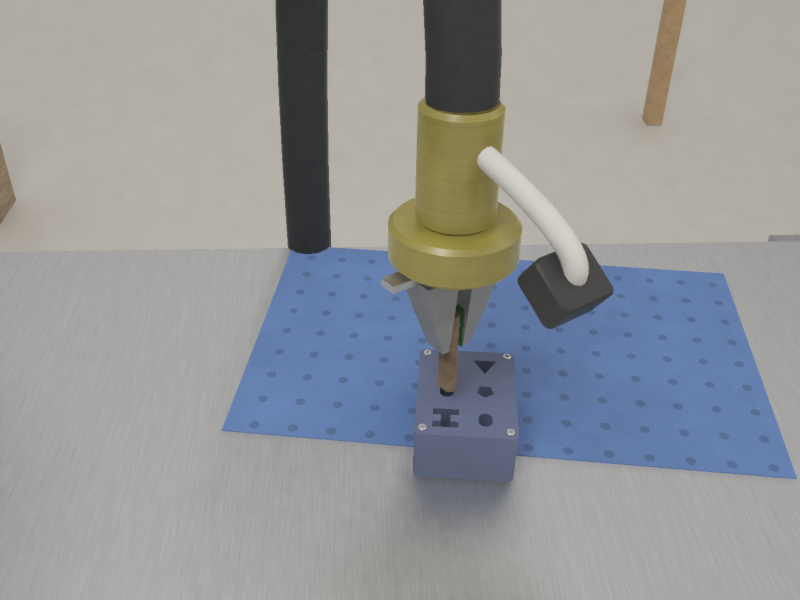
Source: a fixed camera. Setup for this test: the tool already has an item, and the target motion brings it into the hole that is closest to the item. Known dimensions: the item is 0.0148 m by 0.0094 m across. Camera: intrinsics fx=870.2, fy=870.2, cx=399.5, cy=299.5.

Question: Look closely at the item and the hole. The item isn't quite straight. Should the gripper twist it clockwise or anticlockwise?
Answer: clockwise
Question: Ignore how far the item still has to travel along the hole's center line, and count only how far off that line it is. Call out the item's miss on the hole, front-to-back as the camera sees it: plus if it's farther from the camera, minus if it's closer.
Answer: -6 mm
